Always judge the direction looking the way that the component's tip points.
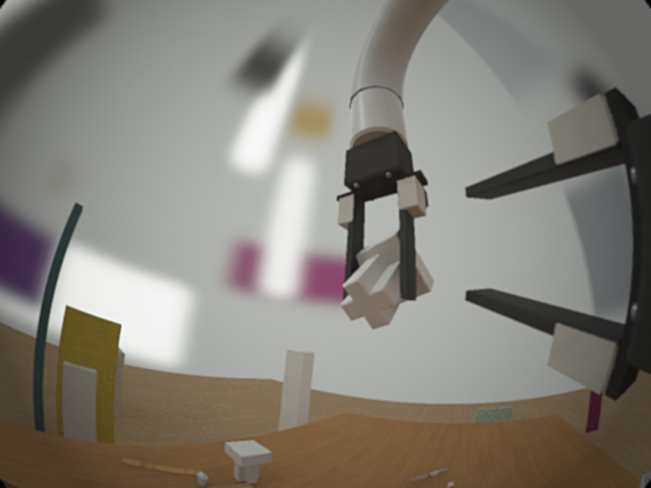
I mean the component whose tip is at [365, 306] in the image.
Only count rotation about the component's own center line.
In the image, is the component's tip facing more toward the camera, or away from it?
toward
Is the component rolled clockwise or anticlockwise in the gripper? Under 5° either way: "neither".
clockwise
